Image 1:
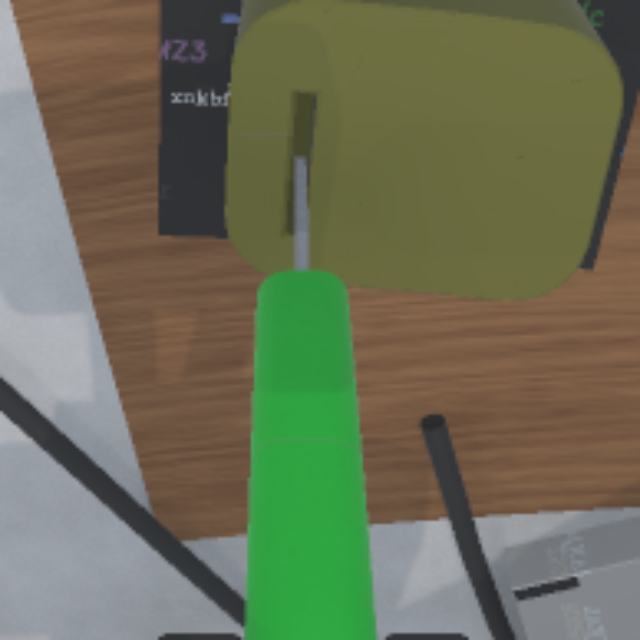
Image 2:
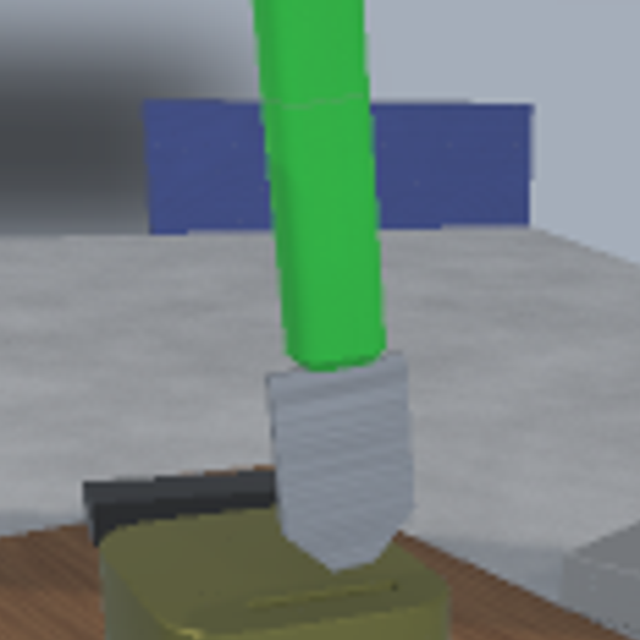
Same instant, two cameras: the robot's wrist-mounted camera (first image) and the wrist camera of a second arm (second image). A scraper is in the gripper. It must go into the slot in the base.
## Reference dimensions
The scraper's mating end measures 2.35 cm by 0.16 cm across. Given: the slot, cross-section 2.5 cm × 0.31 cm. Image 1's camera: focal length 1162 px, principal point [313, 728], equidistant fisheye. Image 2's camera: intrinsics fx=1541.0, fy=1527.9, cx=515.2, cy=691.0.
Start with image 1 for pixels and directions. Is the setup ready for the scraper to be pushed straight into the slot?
No. Swing the scraper's tail end 4° farther from the camera, pivoting on its tip. Twist it 4° clockwise, as seen from its tail end. Shift the scraper 5.0 mm closer to the camera. Then guide it straight in.
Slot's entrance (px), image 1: [300, 168]
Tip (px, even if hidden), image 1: [300, 208]
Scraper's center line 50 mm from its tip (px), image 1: [304, 380]
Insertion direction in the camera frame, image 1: [0.00, -0.80, 0.60]
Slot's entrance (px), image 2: [325, 594]
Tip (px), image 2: [353, 565]
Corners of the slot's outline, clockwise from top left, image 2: [249, 602], [392, 581], [399, 587], [255, 608]
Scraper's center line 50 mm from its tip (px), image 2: [328, 256]
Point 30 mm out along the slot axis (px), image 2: [323, 416]
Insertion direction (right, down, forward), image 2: [-0.04, 0.91, 0.42]
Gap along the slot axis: 4.3 mm
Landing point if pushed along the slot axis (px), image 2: [353, 589]
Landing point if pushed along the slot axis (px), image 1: [300, 196]

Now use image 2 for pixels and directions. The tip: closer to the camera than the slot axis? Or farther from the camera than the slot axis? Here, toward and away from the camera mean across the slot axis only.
Farther

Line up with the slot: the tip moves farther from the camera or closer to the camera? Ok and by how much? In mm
Closer, 2.1 mm

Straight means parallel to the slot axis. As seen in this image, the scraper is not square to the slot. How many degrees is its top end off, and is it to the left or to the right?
4 degrees, to the left
